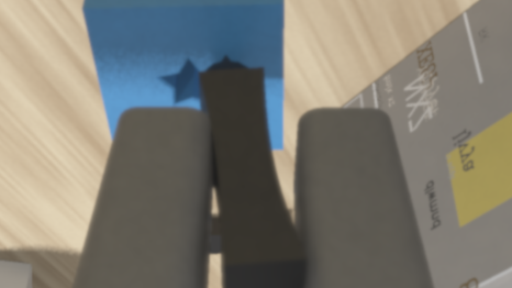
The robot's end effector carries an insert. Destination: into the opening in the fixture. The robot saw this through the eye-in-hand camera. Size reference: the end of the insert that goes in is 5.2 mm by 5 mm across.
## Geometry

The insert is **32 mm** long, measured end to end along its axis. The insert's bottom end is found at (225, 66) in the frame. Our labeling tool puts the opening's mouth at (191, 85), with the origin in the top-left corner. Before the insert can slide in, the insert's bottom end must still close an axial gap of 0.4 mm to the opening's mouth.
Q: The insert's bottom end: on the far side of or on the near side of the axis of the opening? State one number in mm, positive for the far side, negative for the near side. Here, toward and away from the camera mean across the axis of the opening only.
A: -3
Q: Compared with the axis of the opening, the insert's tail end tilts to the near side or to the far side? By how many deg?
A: 9° to the near side
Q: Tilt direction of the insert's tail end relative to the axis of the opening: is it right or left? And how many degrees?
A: 6° right
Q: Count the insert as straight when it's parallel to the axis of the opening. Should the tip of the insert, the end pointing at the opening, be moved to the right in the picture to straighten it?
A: Yes
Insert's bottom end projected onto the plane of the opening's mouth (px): (225, 64)
